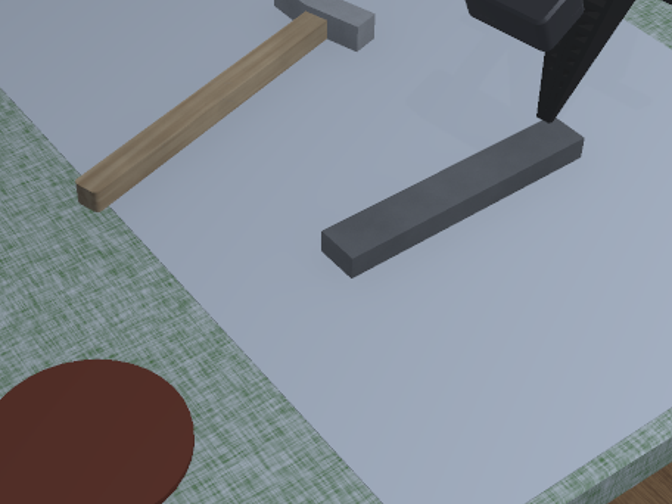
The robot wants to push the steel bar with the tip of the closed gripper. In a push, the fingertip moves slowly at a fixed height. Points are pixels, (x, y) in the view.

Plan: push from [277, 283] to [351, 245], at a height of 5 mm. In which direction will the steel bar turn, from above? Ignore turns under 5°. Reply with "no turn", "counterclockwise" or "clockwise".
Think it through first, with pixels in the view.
In the view, it goes mostly right.
The center of mass is at [457, 192].
The push's line passes through the center of mass.
Pushing right, through the center of mass, slides it with almost no turn.
Answer: no turn
